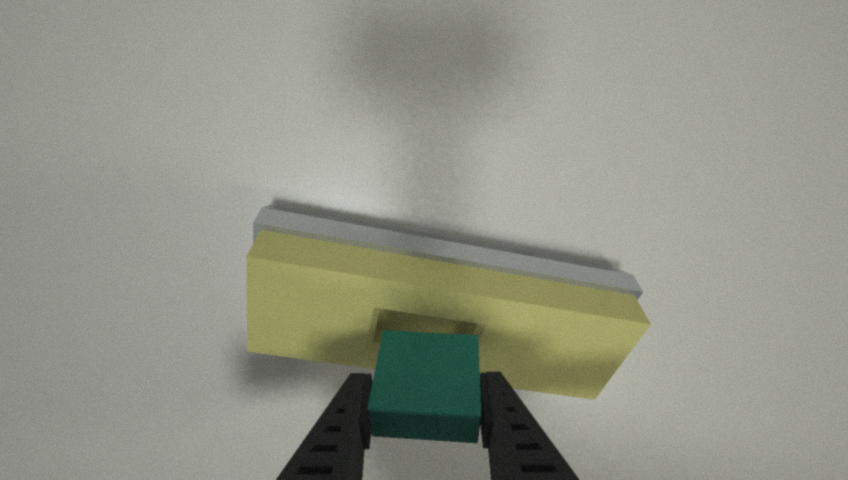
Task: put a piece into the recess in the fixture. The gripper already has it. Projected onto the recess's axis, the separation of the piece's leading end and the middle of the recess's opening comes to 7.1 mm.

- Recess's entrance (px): (424, 337)
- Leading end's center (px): (430, 345)
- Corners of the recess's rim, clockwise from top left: (379, 313), (478, 328), (464, 360), (371, 347)
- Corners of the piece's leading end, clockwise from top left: (383, 329), (478, 333), (475, 361), (385, 356)
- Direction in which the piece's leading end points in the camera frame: [0.07, -0.60, 0.80]
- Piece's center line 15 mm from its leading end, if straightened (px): (431, 389)
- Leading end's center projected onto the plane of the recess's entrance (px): (430, 327)

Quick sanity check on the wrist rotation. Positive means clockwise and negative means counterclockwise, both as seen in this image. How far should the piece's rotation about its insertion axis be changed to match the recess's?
13°

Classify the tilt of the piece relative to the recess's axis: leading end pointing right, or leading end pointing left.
Right

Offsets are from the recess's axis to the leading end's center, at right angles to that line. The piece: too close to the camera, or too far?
Too close

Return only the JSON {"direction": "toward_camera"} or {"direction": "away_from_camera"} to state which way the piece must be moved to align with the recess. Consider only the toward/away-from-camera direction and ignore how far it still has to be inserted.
{"direction": "away_from_camera"}
